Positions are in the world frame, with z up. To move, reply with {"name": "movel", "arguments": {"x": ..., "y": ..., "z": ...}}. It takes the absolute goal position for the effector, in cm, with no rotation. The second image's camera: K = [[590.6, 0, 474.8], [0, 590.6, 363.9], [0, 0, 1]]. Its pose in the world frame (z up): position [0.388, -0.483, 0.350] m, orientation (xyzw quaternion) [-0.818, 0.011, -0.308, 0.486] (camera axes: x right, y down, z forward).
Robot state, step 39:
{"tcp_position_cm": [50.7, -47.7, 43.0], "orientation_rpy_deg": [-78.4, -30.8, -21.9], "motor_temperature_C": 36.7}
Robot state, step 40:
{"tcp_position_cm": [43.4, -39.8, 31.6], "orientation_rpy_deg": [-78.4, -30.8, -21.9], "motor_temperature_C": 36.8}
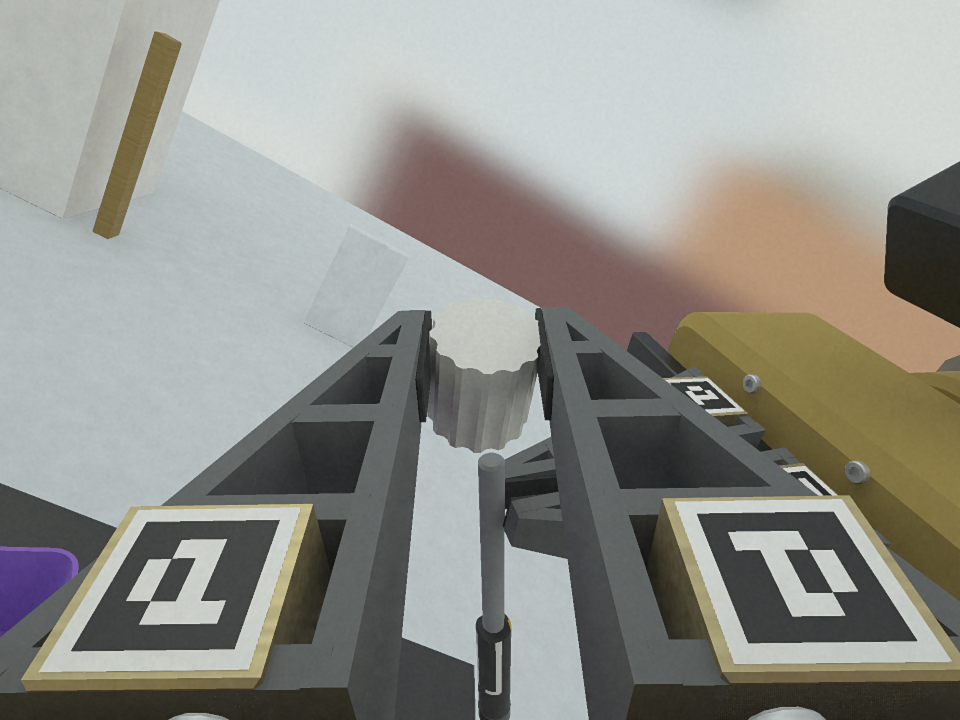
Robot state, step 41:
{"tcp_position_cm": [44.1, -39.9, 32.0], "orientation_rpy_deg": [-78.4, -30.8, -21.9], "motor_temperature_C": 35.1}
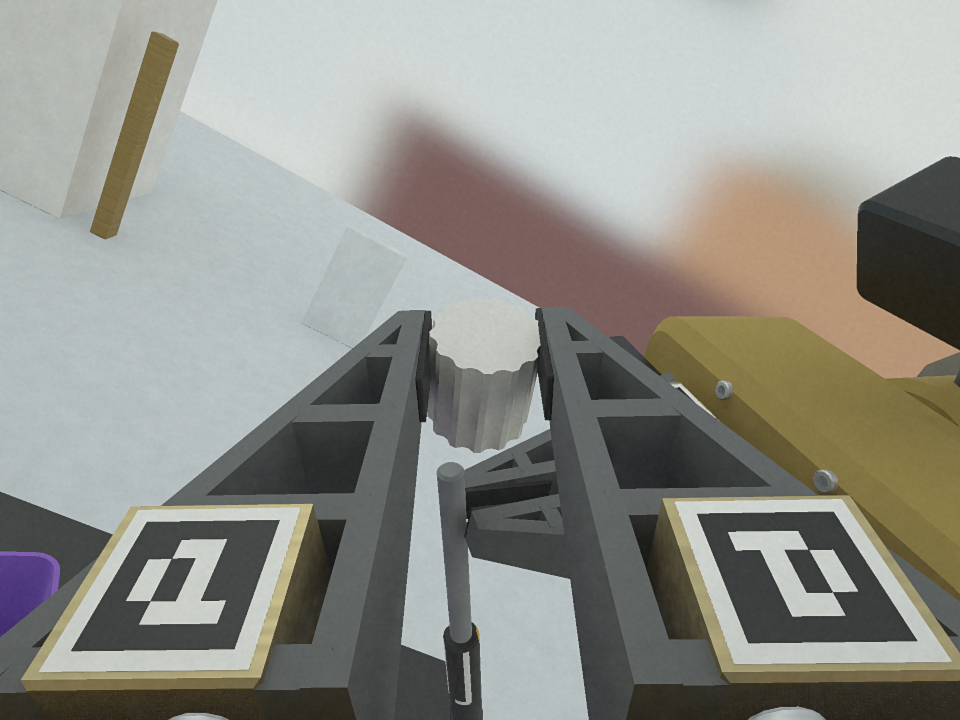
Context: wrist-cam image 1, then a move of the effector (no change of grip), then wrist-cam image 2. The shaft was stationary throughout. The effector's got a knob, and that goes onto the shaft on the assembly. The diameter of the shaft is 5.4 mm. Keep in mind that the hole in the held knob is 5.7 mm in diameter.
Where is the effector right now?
[44.1, -39.9, 32.0]
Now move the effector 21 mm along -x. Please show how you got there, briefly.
Now at [44.1, -39.9, 32.0]
Move by [-2.1, 0.0, 0.0]
x: 44.1 - 2.1 = 42.0
y: -39.9 + 0.0 = -39.9
z: 32.0 + 0.0 = 32.0
Final answer: {"name": "movel", "arguments": {"x": 42.0, "y": -39.9, "z": 32.0}}
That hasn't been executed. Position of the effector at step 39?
[50.7, -47.7, 43.0]
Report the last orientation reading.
[-78.4, -30.8, -21.9]
